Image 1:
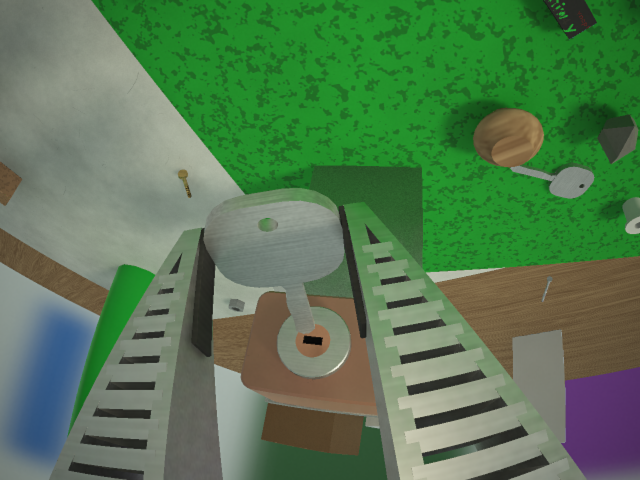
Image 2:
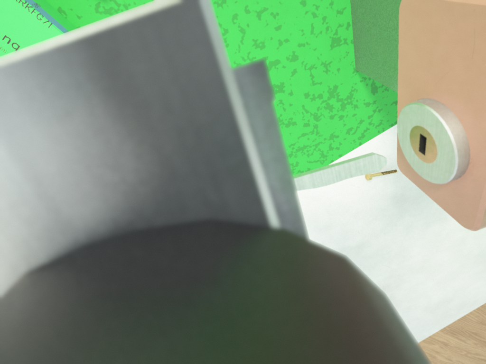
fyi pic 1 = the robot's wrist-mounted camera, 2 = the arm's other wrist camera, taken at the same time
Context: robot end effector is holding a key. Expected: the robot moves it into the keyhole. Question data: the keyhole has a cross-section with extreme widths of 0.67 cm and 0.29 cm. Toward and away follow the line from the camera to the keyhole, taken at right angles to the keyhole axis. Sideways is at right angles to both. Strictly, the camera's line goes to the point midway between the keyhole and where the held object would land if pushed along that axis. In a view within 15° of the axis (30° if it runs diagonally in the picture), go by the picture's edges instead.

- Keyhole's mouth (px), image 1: (312, 340)
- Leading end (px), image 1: (306, 330)
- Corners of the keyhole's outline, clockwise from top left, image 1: (304, 335), (323, 337), (321, 345), (302, 343)
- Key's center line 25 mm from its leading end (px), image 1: (292, 291)
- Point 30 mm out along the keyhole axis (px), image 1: (293, 308)
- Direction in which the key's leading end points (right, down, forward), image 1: [0.11, 0.60, 0.79]
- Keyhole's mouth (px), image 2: (422, 144)
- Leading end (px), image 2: (385, 159)
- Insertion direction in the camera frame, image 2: [0.93, -0.36, -0.03]
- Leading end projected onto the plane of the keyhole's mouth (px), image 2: (423, 144)
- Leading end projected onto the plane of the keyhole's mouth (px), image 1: (312, 341)

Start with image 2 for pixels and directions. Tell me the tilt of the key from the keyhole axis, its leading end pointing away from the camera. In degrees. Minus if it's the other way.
-2

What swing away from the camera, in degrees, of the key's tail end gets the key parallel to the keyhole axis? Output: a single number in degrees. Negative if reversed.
-2

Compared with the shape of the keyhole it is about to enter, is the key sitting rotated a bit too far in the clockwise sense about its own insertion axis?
No

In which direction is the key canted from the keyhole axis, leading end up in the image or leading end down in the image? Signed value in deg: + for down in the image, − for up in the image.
5

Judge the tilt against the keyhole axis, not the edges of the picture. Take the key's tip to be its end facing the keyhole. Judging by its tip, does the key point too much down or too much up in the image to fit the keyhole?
down

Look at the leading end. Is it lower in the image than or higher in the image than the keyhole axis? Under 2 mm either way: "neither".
neither

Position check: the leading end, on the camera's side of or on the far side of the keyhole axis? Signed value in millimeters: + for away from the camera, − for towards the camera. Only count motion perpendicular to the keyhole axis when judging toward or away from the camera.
0
